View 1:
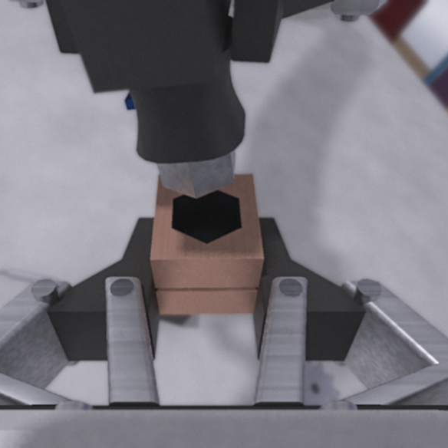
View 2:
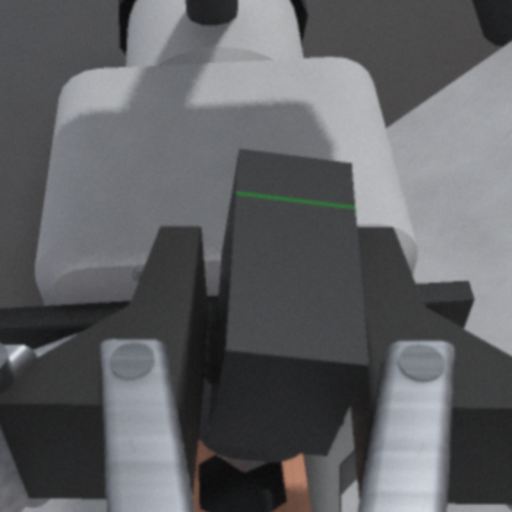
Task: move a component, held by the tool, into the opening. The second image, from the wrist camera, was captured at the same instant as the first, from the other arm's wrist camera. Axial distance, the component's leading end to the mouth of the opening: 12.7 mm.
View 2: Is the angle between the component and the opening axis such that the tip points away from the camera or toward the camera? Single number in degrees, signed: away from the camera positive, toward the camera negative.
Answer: +7

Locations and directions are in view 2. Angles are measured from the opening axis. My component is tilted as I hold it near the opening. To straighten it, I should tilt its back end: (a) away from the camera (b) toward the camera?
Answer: a

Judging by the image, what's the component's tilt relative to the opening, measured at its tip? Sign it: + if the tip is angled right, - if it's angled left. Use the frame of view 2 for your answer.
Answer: -9°

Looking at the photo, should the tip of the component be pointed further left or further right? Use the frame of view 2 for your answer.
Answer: It should be pointed further right.

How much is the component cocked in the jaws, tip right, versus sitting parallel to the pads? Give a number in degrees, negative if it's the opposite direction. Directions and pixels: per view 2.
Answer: -9

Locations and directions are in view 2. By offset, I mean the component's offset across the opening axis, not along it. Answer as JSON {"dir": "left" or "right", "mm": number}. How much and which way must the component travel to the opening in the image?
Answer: {"dir": "left", "mm": 1.1}

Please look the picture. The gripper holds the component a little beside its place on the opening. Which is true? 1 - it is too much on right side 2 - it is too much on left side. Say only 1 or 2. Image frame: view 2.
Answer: 1

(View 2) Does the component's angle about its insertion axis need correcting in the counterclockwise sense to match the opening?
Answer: Yes.

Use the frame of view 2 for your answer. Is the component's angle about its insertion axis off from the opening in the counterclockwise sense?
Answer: No.

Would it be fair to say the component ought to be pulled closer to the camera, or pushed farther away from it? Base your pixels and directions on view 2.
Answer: pulled
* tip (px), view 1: (200, 173)
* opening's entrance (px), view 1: (206, 212)
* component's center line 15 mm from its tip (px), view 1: (185, 98)
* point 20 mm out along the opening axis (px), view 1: (206, 136)
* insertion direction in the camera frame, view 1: [0.00, 0.64, 0.77]
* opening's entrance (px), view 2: (241, 482)
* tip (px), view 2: (245, 430)
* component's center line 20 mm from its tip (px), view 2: (264, 362)
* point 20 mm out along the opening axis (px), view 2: (238, 412)
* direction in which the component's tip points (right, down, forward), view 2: [-0.14, 0.66, 0.74]
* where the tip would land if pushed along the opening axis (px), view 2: (247, 473)
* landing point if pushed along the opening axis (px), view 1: (201, 218)

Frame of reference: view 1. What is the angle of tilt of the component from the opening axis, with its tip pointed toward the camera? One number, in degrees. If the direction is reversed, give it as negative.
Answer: +7
